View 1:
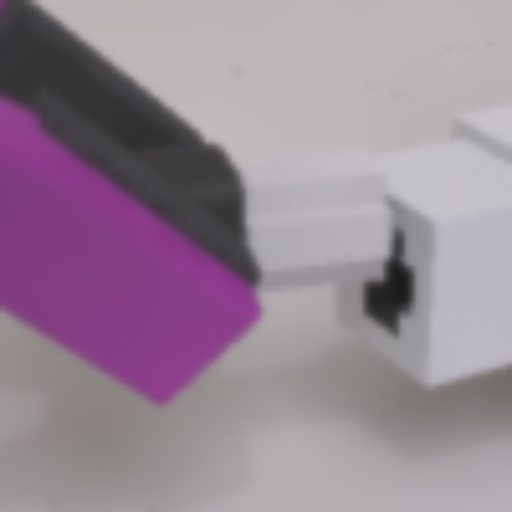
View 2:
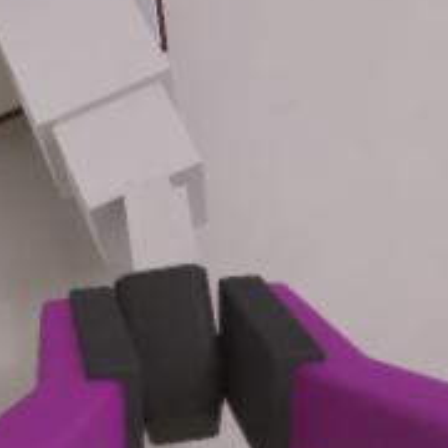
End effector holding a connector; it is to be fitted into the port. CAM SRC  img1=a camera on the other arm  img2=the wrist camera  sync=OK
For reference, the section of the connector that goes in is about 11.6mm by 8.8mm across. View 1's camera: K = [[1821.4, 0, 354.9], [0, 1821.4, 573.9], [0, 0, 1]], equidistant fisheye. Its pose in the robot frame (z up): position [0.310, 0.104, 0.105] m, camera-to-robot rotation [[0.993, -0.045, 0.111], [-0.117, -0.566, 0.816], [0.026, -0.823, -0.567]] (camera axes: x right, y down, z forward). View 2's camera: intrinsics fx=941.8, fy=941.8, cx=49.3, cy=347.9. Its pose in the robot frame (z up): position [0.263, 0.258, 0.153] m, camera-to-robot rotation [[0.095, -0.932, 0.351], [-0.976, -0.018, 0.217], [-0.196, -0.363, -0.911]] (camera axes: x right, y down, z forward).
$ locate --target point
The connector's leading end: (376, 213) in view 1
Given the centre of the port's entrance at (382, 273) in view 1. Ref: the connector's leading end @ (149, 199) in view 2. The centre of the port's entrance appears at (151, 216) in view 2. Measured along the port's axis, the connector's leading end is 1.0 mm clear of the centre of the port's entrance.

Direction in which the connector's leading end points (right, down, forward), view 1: [0.96, -0.16, 0.25]
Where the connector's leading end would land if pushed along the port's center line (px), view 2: (146, 193)
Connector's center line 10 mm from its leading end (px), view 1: (281, 224)
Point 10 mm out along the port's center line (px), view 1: (300, 294)
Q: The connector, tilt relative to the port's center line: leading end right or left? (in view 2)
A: Right
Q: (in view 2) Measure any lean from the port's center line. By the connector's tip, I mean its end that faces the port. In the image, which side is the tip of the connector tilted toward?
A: Right
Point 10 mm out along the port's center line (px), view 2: (177, 269)
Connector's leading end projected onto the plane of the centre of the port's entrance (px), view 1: (384, 211)
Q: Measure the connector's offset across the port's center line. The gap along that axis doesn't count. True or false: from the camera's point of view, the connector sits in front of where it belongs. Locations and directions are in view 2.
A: True
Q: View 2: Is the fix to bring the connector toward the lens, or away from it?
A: Away from the lens, 7.0 mm.
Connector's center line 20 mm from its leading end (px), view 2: (167, 323)
